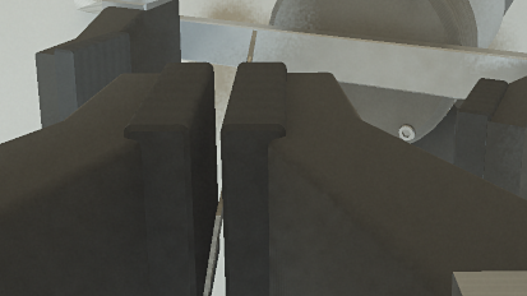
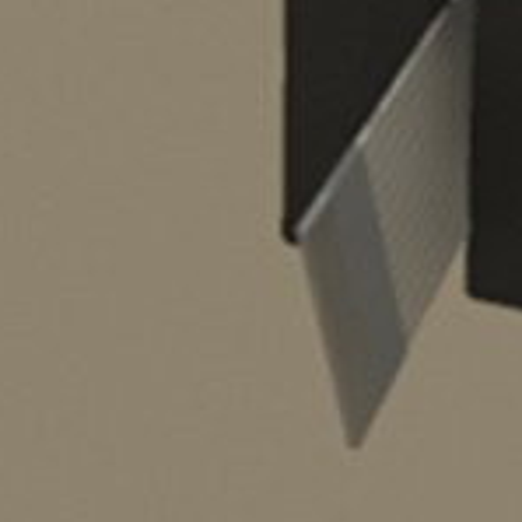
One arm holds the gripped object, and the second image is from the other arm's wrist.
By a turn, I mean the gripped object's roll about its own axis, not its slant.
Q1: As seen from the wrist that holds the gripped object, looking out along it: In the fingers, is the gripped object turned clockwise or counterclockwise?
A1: Clockwise

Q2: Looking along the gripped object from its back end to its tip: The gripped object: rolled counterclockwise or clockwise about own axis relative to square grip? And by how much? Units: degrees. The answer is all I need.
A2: 10° clockwise

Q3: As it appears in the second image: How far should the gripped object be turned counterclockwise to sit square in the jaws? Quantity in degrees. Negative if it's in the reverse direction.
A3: -10

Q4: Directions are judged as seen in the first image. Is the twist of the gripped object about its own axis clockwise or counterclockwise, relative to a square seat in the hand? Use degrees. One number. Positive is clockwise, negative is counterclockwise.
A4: 10
